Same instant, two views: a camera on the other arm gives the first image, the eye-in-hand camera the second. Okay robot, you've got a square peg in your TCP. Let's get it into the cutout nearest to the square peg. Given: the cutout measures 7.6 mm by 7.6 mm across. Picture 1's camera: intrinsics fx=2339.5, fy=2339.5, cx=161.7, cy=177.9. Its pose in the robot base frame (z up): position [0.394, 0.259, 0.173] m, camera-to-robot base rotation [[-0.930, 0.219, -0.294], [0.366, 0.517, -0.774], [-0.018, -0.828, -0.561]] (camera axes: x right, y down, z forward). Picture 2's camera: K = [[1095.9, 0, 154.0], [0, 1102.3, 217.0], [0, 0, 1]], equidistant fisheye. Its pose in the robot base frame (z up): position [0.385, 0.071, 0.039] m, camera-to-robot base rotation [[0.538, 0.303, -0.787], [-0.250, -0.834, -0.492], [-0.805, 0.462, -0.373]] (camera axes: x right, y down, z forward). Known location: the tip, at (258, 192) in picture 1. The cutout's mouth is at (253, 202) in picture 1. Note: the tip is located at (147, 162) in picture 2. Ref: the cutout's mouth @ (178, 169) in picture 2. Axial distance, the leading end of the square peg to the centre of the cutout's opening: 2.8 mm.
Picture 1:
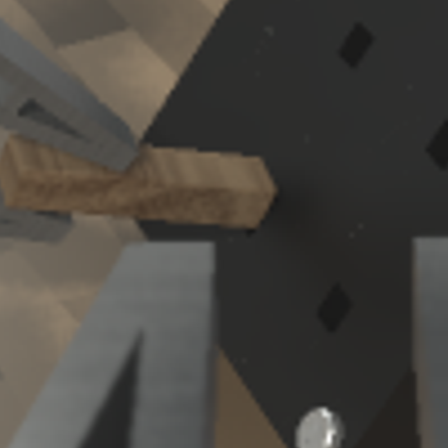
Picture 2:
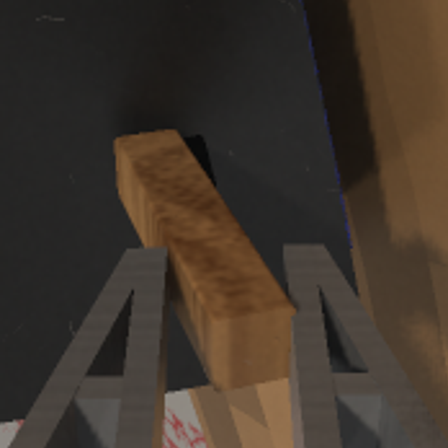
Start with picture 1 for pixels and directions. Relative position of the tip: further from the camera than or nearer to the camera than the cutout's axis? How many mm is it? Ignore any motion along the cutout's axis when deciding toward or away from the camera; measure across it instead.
4.0 mm nearer
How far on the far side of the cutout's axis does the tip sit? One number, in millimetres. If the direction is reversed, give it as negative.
-4.0
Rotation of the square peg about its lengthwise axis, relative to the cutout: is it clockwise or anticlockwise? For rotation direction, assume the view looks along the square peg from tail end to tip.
Clockwise
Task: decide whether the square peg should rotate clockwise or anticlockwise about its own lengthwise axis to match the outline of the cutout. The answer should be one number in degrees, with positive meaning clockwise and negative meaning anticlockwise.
-12
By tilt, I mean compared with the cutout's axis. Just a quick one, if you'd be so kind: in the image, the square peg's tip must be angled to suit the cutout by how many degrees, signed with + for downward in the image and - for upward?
+14°
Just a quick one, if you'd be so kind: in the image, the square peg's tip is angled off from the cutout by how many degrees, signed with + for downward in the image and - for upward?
-14°
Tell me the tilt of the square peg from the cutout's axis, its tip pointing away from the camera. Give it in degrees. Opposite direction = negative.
-6
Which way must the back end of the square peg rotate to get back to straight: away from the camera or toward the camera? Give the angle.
Toward the camera, 6°
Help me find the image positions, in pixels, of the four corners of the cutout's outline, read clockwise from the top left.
(257, 166), (279, 194), (250, 238), (229, 209)
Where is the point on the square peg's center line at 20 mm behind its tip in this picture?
(127, 180)
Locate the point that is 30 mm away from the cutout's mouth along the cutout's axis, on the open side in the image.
(82, 138)
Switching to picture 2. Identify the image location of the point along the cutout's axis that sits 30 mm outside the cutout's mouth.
(180, 326)
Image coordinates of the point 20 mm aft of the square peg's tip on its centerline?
(197, 249)
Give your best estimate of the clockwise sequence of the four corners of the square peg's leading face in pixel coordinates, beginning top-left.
(114, 137), (177, 128), (180, 186), (118, 196)
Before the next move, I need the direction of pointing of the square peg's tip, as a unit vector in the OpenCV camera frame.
[-0.24, -0.46, 0.86]
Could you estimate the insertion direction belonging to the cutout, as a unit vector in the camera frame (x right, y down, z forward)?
[0.01, -0.51, 0.86]
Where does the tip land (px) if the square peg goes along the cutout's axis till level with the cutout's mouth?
(148, 150)
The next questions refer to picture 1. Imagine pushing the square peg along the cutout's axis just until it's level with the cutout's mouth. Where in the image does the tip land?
(273, 198)
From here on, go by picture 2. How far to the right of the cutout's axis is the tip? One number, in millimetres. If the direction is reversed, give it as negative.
-3.5
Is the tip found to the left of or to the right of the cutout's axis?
Left
